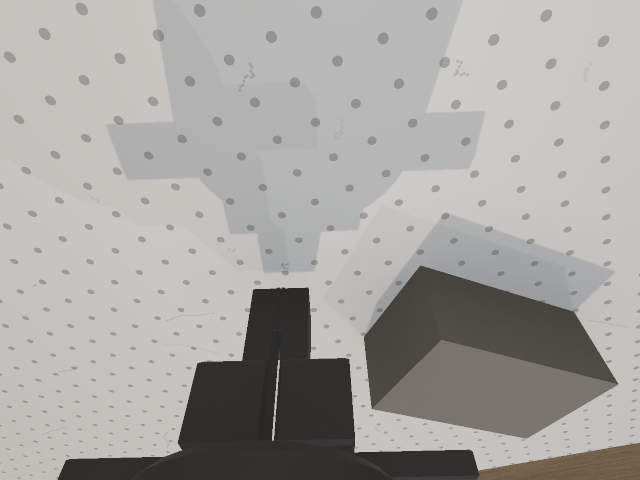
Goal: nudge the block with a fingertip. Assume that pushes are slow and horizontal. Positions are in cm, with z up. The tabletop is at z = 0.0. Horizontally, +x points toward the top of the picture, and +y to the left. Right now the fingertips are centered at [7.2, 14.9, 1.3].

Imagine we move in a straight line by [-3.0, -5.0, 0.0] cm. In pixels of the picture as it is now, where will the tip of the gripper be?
[419, 354]

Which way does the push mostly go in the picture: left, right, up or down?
right

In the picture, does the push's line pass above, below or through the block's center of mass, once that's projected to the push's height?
Below it

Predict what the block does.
It slides, and turns counterclockwise by about 15° (seen from above).
